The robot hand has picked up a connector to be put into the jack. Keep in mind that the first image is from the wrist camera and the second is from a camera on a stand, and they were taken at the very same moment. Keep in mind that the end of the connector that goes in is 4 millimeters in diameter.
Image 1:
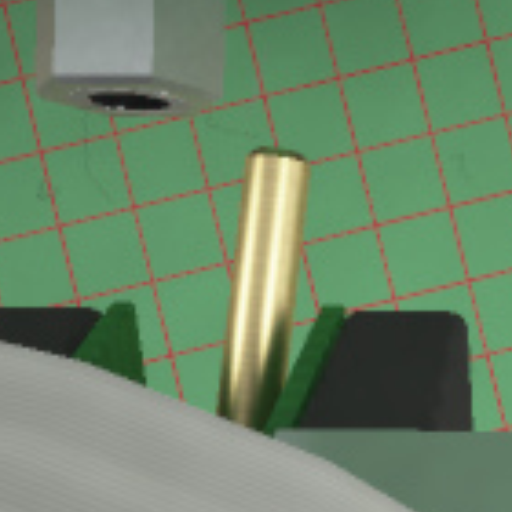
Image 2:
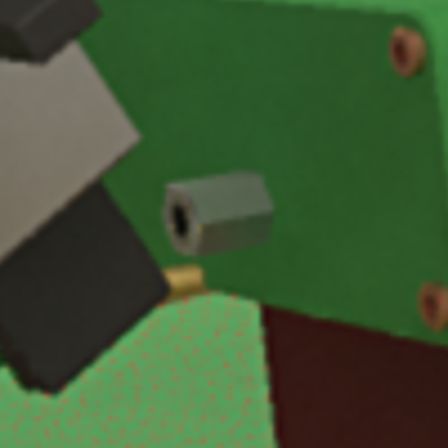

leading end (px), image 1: (279, 152)
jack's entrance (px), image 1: (129, 101)
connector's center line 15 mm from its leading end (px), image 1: (251, 392)
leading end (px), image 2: (201, 278)
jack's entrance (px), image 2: (179, 220)
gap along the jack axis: 1.6 mm
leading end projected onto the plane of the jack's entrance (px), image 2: (211, 276)
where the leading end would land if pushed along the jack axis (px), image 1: (280, 127)

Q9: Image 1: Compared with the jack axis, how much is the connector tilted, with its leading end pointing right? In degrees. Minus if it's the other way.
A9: 6

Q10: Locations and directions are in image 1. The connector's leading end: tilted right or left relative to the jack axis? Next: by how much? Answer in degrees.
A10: right, 6°

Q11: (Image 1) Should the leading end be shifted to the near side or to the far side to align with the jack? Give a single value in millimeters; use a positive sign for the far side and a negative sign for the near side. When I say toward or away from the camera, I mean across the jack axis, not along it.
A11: -4.7

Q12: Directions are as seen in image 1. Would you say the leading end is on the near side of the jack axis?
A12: no
